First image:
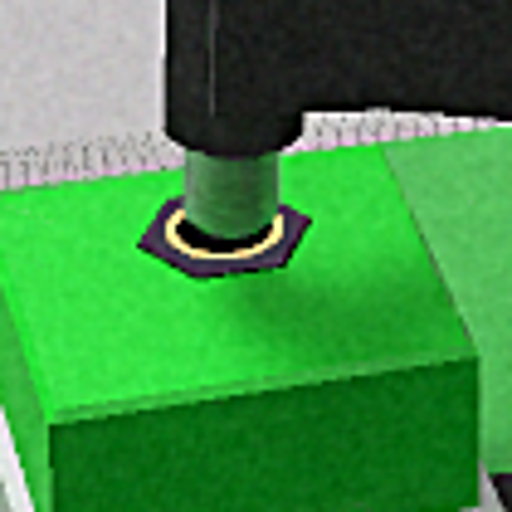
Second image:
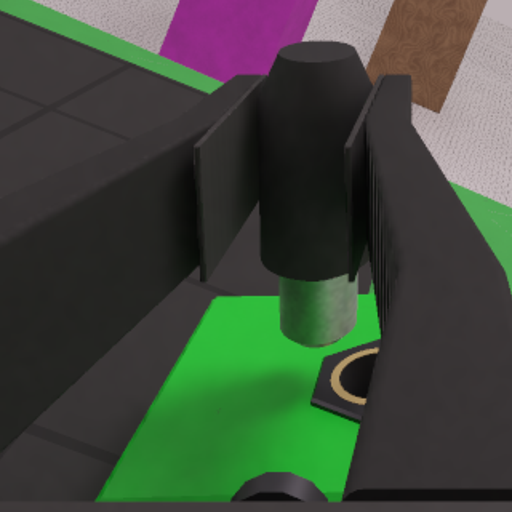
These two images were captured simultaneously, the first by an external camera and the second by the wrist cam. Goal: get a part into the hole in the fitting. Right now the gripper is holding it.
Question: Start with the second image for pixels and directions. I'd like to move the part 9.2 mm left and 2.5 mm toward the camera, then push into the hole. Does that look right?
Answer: Not yet. That move goes the wrong way. Tilt the part's rear end 4° away from the camera, pivoting on its tip. Shift the part 9.2 mm right and 2.5 mm toward the camera. Then guide it straight in.
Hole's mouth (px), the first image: (224, 228)
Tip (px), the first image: (230, 221)
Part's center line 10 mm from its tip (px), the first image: (232, 152)
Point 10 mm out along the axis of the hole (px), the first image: (222, 161)
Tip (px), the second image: (318, 331)
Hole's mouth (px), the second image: (378, 374)
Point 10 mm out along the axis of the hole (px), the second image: (377, 315)
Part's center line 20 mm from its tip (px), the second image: (318, 213)
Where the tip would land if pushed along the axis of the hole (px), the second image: (319, 371)
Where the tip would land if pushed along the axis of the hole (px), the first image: (231, 267)
